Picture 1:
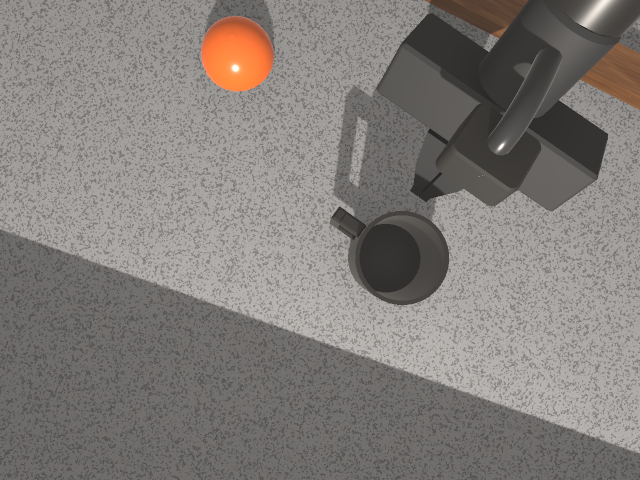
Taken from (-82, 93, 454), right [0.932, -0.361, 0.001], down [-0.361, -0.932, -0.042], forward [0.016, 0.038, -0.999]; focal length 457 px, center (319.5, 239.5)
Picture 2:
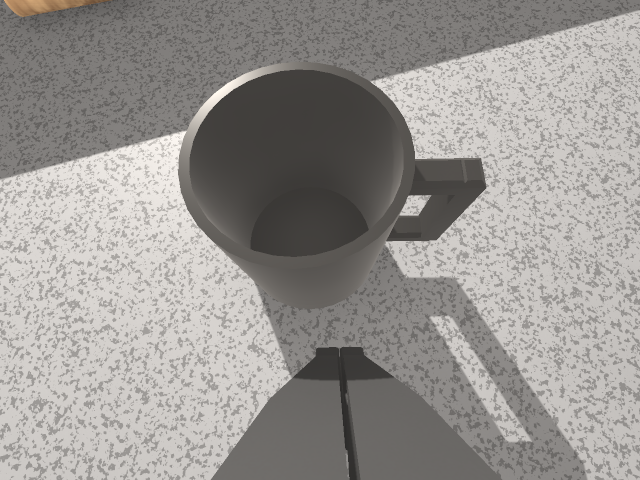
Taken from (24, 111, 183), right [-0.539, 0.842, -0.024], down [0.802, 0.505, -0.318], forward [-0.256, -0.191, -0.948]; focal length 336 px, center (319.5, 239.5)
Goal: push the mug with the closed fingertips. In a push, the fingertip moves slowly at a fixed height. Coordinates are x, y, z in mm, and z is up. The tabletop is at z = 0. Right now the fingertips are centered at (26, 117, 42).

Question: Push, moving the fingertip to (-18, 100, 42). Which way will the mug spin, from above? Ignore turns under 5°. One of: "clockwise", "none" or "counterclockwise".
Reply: counterclockwise

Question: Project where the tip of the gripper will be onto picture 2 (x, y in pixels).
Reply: (358, 254)

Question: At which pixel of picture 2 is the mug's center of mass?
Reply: (319, 216)
